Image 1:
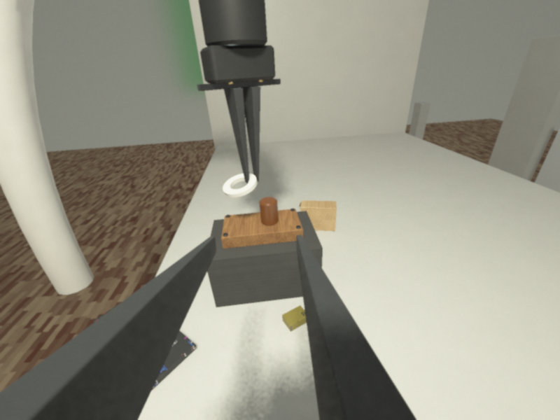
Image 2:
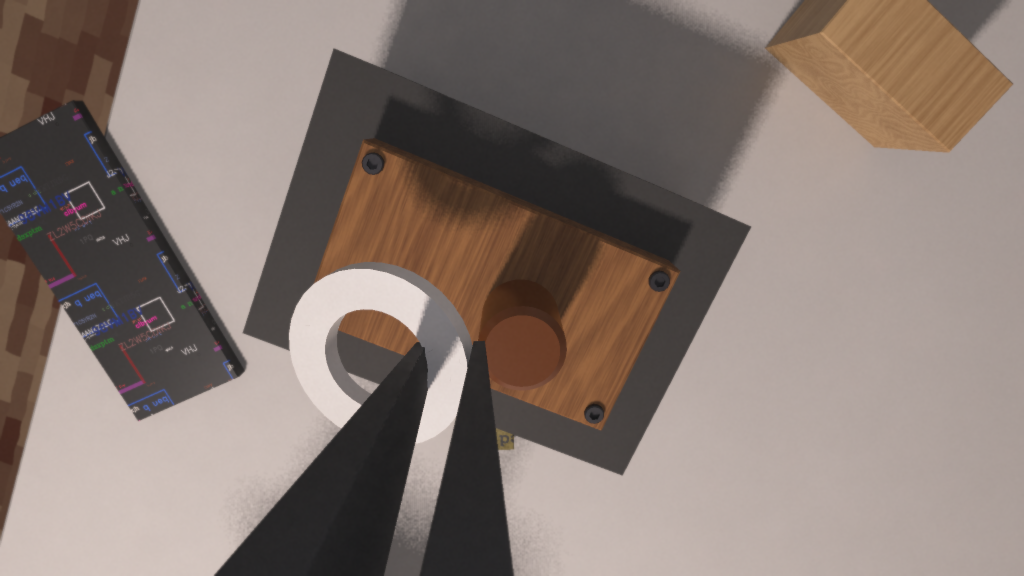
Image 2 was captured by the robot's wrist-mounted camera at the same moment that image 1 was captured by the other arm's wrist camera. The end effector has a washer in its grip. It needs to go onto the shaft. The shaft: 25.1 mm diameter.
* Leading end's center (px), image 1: (240, 186)
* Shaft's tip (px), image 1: (268, 200)
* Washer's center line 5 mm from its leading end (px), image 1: (239, 183)
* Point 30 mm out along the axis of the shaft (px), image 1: (266, 179)
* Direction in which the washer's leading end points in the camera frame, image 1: [0.24, 0.73, 0.64]
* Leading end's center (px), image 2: (385, 351)
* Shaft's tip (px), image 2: (522, 351)
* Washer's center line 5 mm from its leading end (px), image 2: (376, 361)
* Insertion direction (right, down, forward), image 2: [0.00, -0.26, 0.97]
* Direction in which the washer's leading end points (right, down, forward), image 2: [0.27, -0.33, 0.90]
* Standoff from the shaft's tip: 25 mm
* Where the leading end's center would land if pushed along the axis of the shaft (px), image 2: (402, 319)
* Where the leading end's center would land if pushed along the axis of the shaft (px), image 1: (243, 203)
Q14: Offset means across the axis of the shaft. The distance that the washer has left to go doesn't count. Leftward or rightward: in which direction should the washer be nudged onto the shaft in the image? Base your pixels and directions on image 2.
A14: Rightward
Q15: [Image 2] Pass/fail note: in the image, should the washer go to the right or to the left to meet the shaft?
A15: To the right
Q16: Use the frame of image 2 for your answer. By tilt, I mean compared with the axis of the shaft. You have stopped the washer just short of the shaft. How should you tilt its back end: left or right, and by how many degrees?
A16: Right, 14°
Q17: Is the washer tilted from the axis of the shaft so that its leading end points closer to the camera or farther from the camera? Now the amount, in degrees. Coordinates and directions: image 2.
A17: 8 degrees closer
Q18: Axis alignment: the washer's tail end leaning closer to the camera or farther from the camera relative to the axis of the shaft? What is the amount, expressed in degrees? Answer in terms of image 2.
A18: 8 degrees farther
